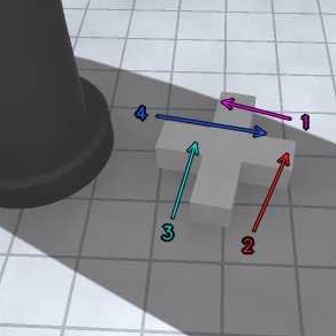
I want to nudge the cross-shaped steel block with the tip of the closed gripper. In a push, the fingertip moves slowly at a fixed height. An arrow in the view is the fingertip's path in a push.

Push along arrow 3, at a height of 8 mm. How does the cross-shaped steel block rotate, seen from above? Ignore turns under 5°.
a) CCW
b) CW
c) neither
b

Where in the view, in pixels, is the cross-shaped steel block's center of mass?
(225, 154)

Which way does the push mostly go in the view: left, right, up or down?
up
